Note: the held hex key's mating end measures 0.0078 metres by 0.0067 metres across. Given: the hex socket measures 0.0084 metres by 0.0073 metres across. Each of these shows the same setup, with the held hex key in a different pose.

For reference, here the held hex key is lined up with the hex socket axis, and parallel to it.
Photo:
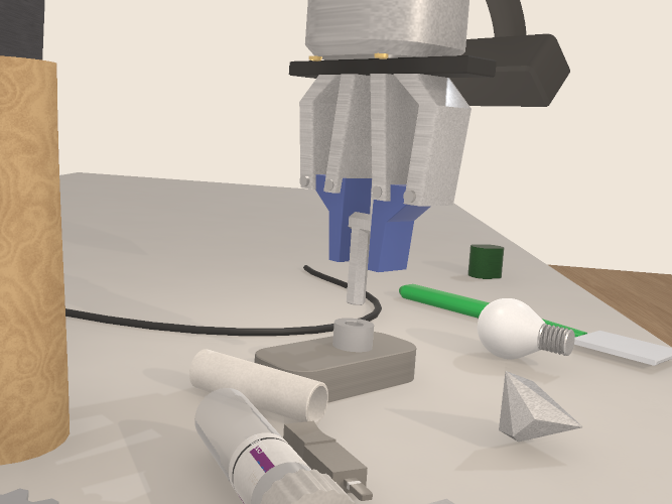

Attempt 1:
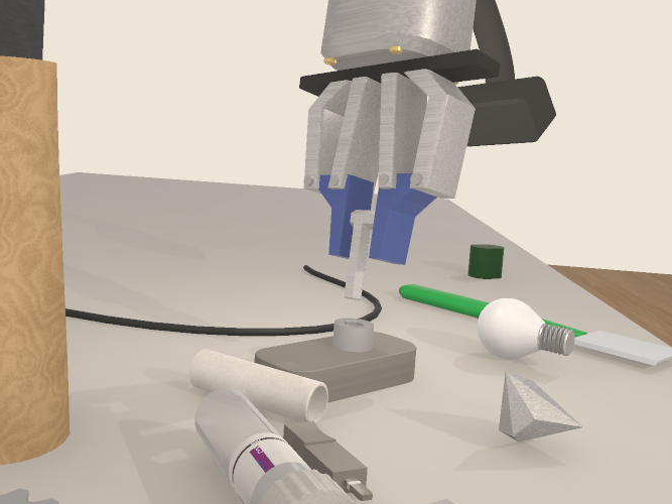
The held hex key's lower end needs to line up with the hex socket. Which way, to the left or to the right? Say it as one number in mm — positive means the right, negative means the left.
1.4
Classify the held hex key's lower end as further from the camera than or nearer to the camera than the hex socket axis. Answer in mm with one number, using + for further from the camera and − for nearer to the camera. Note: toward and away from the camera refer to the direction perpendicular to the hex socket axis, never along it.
0.9
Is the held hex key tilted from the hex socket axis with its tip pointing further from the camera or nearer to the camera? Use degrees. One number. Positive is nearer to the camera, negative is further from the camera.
14
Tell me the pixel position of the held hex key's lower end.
(352,299)
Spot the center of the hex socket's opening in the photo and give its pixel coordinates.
(354,323)

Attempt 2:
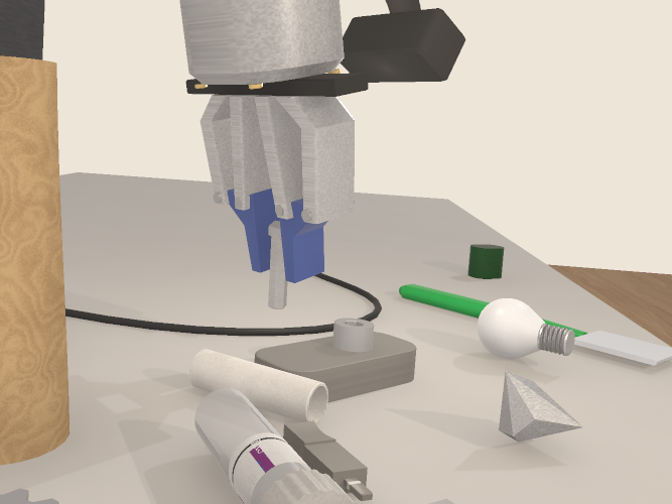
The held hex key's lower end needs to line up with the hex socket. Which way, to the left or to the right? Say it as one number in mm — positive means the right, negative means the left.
31.7
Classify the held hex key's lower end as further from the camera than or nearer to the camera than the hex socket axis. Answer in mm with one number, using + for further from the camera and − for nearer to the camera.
12.0
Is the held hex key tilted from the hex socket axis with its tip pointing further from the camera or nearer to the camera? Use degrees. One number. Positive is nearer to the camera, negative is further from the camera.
-5
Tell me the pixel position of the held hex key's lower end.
(277,306)
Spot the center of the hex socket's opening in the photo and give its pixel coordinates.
(354,323)

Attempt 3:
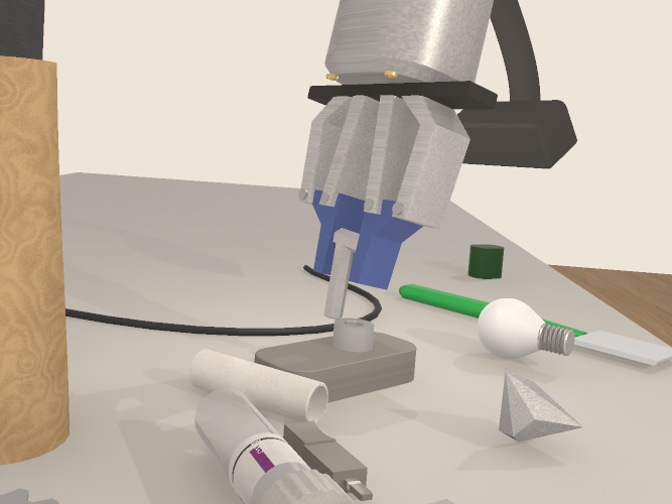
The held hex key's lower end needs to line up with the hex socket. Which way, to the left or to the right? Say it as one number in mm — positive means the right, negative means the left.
8.6
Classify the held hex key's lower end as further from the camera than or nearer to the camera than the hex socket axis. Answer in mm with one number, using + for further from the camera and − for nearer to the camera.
5.4
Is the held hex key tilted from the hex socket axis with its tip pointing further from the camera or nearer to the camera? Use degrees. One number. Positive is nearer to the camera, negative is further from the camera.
-1
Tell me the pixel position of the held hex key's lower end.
(332,316)
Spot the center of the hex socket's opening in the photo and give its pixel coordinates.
(354,323)

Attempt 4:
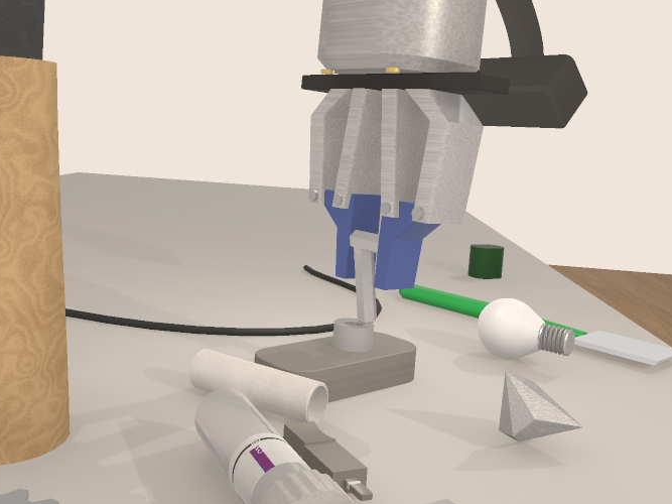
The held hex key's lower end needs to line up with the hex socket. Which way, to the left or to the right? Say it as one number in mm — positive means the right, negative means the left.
-5.0
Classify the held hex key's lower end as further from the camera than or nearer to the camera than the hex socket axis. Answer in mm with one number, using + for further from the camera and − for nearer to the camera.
-2.8
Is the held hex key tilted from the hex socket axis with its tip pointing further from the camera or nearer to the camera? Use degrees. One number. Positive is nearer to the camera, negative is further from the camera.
-7
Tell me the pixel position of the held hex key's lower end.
(367,320)
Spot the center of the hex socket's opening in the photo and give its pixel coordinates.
(354,323)

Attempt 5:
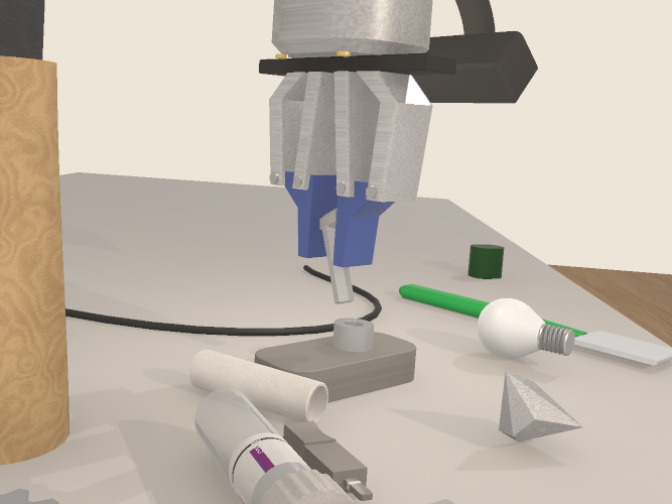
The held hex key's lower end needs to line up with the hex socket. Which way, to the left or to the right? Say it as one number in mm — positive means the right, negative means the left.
4.2
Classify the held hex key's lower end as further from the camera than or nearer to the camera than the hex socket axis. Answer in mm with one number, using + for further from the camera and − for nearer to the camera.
-7.0
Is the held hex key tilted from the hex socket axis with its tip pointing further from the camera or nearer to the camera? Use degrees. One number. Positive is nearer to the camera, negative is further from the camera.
17
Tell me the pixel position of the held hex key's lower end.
(344,302)
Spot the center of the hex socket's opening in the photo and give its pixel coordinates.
(354,323)

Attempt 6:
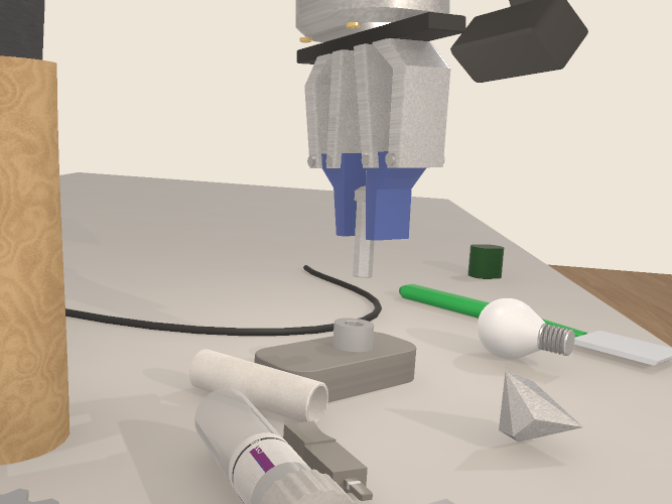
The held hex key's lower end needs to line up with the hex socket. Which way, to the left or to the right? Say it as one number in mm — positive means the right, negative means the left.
-1.9
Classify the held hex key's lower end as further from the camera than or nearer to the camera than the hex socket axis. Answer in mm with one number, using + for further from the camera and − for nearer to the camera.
0.8
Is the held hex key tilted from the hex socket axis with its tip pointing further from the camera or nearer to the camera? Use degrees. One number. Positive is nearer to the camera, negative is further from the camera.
7
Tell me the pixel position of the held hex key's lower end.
(362,277)
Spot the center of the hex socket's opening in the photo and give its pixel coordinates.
(354,323)

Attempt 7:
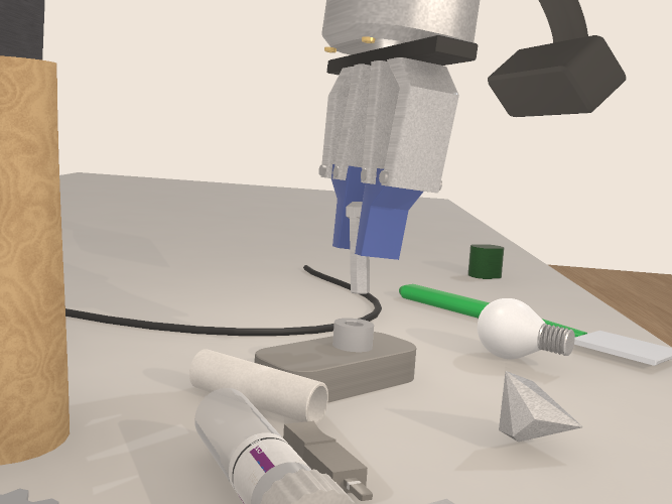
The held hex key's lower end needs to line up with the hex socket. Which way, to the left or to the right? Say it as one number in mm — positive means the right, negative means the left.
-1.5
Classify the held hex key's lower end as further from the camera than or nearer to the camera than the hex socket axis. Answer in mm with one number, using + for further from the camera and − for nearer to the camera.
0.4
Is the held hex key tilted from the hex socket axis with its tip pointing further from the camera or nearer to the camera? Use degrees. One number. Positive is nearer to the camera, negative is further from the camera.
4
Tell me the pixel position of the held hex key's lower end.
(360,292)
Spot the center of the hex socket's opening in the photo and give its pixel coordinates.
(354,323)
